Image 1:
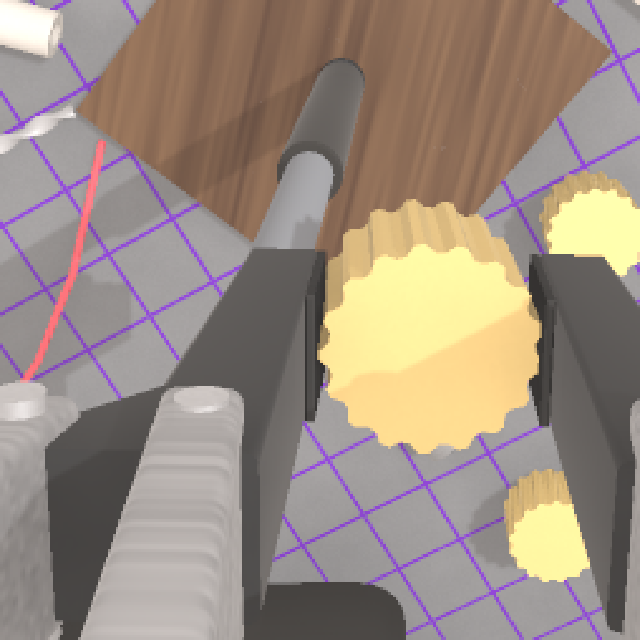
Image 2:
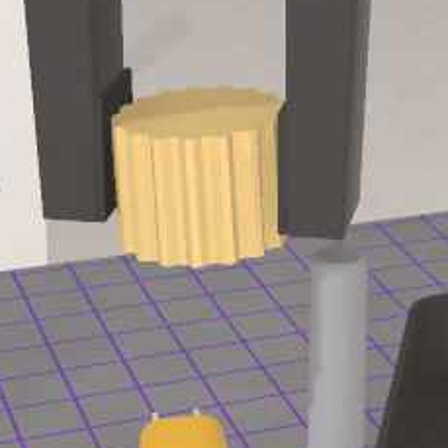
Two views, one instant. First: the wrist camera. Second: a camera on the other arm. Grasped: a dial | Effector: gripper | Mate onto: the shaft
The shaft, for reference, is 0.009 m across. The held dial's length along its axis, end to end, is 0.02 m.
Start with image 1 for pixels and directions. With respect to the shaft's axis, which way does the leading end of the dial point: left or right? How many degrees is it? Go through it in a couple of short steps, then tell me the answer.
Leading end at [421, 295]
10 mm back along its center line: [426, 322]
If it were straight, that would be at [422, 322]
The difference has a component of 4.5 px right
At about 7.88 px/mm, that's 4.5 / 7.88 = 0.6 mm
Its back end leans asin(0.6 / 10) = 3° that way, so its leading end points left
Answer: Left, 3 deg
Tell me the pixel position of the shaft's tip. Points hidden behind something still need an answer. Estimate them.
[270, 287]
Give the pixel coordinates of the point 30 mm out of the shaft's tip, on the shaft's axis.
[238, 377]
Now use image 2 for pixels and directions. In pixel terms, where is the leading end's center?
[208, 233]
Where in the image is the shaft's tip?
[339, 254]
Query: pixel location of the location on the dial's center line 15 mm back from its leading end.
[201, 141]
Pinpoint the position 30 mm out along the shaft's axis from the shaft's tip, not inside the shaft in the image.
[342, 67]
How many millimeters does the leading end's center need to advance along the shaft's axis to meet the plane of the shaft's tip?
1.9 mm
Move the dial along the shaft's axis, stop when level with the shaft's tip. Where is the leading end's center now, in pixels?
[208, 245]
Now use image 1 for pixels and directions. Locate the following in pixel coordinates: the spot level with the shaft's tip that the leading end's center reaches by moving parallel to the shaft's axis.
[421, 290]
